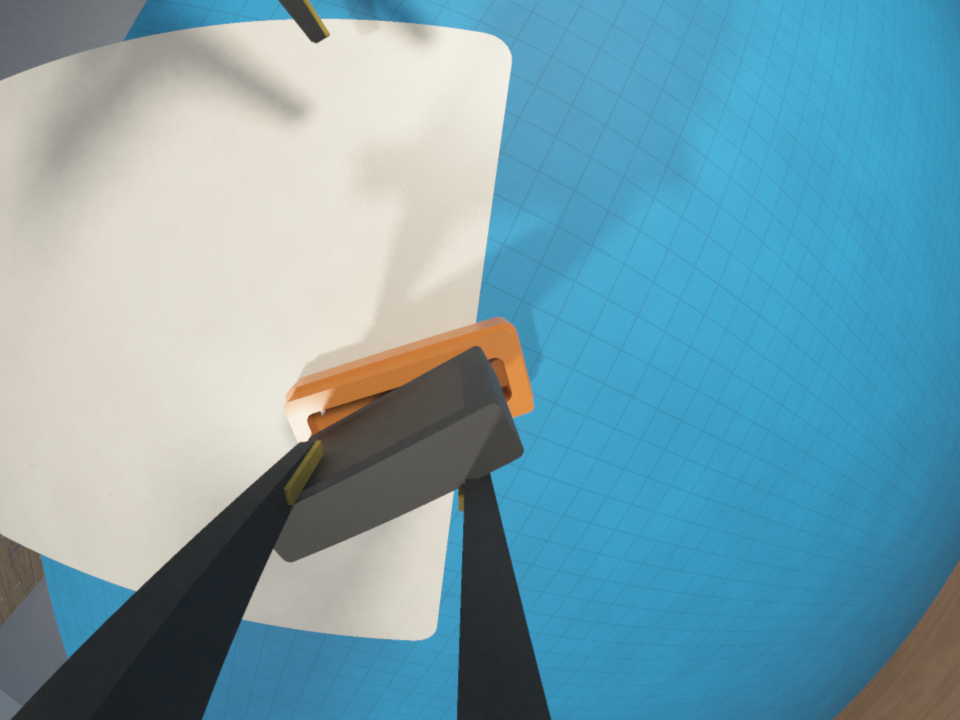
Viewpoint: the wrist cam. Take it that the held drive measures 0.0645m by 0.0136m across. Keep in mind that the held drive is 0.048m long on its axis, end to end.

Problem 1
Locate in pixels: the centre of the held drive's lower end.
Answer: (398, 411)
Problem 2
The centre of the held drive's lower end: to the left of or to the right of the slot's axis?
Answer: left
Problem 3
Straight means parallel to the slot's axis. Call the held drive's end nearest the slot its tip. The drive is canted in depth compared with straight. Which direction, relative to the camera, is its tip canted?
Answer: Toward the camera
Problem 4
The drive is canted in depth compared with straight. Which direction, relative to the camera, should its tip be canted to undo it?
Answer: Away from the camera
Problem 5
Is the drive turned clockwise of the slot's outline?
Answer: No.
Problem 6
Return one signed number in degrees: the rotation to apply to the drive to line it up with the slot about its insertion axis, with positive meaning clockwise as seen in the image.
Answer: 13
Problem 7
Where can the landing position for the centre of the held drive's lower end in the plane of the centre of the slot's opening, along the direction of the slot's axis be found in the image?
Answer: (398, 409)
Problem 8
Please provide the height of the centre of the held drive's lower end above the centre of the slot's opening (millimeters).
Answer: 2
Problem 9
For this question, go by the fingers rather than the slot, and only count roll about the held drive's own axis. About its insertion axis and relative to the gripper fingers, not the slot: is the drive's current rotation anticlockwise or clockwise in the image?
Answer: anticlockwise
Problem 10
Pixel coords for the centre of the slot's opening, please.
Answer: (407, 408)
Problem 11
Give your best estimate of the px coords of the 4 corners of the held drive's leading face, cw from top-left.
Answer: (306, 438), (478, 343), (499, 381), (329, 470)
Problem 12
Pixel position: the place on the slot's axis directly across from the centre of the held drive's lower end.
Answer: (407, 411)
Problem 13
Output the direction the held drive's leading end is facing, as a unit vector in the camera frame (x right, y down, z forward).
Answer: [-0.07, -0.26, 0.96]
